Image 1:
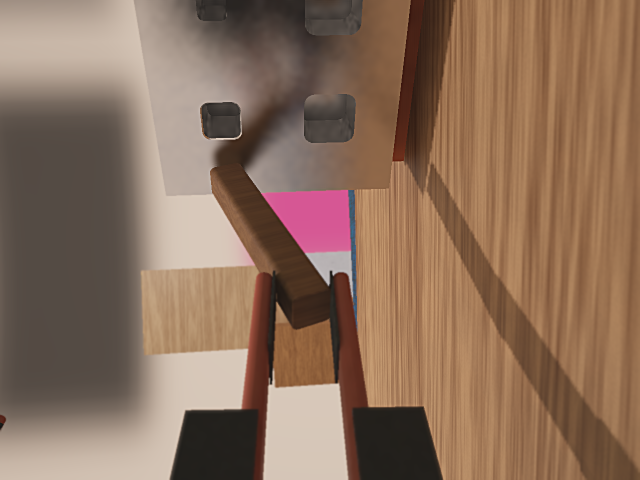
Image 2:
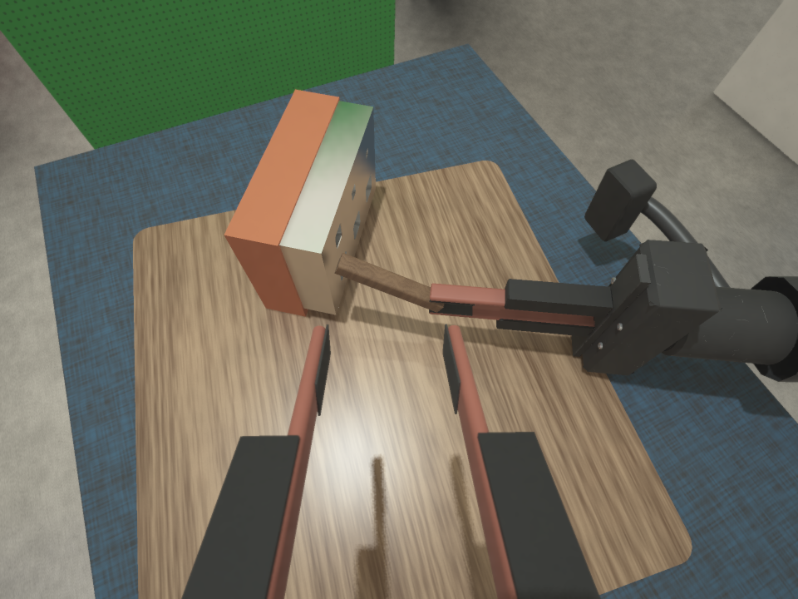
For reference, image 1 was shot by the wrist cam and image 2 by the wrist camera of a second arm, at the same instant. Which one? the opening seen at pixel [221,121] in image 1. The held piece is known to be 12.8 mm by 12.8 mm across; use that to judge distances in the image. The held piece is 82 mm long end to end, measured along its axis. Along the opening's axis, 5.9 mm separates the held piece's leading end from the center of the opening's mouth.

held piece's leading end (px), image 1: [226, 179]
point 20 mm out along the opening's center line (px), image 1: [219, 144]
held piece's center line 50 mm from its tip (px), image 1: [272, 248]
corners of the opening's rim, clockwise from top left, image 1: [200, 103], [239, 103], [241, 138], [204, 139]
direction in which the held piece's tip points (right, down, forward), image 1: [-0.43, -0.54, 0.72]
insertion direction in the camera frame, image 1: [-0.10, -0.58, 0.81]
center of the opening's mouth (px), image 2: [338, 236]
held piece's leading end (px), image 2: [338, 263]
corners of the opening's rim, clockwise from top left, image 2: [340, 222], [342, 233], [337, 249], [335, 238]
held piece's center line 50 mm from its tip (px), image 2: [402, 288]
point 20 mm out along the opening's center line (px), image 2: [365, 241]
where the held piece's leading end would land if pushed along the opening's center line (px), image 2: [330, 261]
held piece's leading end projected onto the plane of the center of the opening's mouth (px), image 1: [226, 171]

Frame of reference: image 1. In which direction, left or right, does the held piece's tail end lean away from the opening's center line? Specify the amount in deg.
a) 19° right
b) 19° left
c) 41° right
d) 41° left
a

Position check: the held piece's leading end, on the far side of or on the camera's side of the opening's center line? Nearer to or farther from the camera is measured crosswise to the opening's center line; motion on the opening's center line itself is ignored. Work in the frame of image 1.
far side
